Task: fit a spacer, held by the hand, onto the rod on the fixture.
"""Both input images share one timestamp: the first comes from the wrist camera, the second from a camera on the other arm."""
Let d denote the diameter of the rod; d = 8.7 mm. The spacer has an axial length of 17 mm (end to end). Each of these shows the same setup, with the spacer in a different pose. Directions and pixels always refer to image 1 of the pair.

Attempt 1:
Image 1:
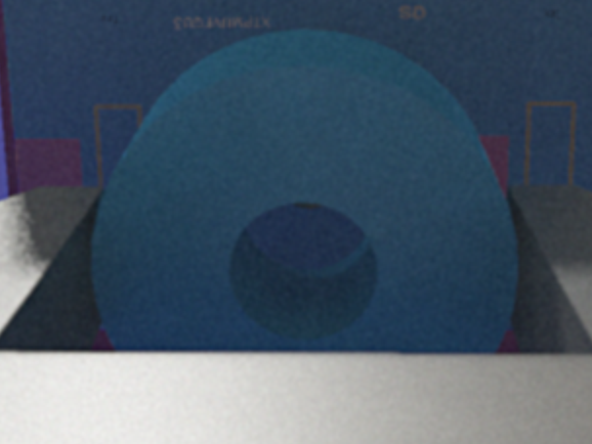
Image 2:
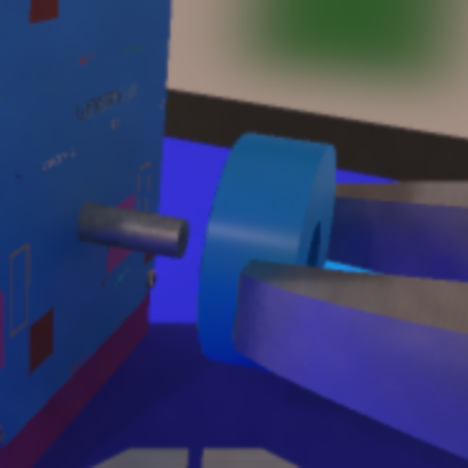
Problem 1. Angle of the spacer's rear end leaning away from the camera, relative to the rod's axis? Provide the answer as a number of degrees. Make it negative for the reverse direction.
0

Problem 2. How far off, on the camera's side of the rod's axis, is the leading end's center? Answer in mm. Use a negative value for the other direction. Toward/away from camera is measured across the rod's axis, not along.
0.0

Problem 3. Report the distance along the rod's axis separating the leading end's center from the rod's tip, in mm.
10.4 mm

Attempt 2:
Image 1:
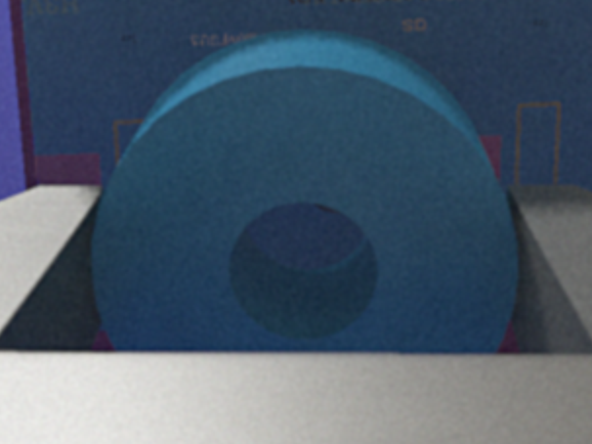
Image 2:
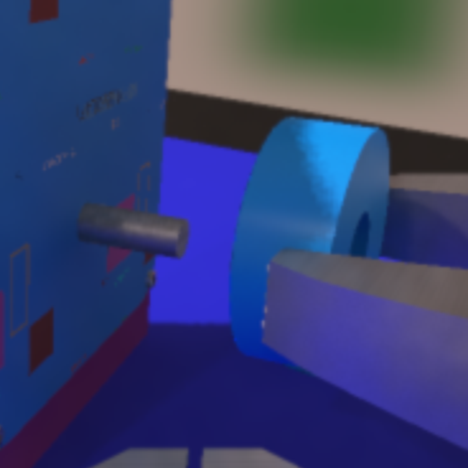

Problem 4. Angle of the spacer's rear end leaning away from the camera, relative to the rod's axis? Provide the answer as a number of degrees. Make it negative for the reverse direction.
-3

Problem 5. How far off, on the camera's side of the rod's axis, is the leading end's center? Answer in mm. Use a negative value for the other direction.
6.8

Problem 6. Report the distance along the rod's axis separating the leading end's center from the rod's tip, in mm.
20.2 mm

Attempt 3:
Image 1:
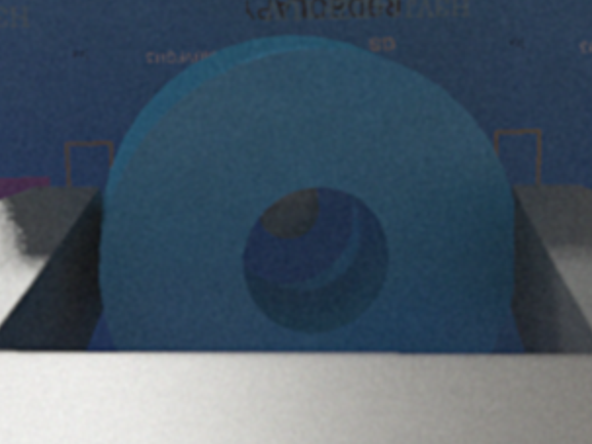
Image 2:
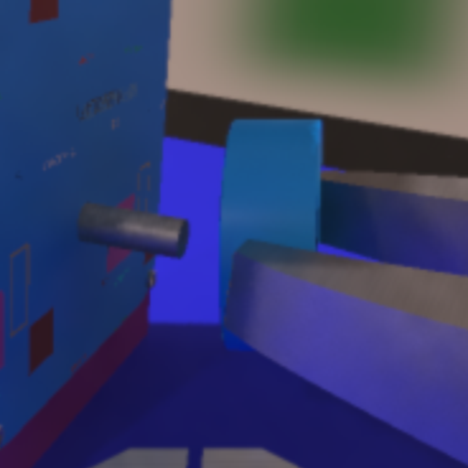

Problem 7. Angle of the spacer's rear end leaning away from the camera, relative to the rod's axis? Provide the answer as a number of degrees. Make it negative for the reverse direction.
-5

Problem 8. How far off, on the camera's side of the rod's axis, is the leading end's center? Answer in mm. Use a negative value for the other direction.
2.5

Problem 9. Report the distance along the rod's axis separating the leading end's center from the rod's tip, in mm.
10.6 mm

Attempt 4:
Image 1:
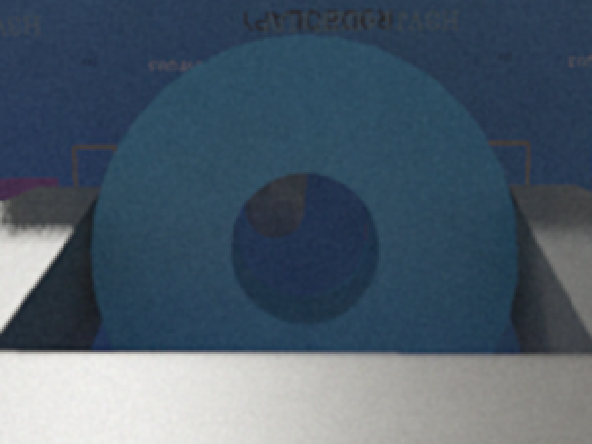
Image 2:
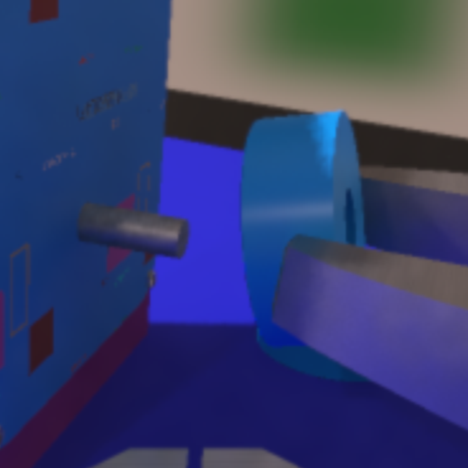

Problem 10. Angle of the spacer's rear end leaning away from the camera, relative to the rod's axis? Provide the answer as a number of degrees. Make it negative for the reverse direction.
-13

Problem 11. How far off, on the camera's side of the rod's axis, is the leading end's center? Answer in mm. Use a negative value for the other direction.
3.2

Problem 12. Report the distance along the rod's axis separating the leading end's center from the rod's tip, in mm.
17.2 mm

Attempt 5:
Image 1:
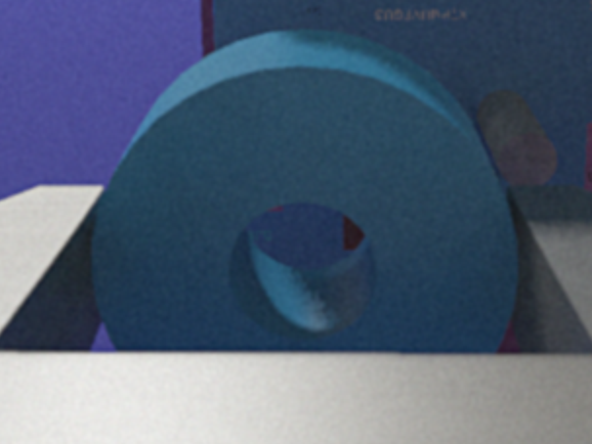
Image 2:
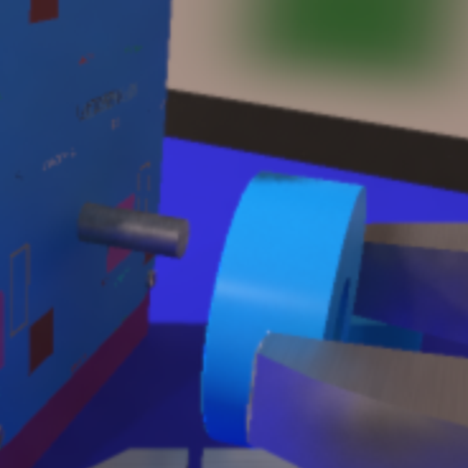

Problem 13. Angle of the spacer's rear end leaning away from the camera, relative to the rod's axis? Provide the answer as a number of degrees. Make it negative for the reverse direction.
0

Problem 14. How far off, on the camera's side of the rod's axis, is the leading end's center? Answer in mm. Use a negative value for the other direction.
8.5

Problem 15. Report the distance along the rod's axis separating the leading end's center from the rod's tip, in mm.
20.8 mm
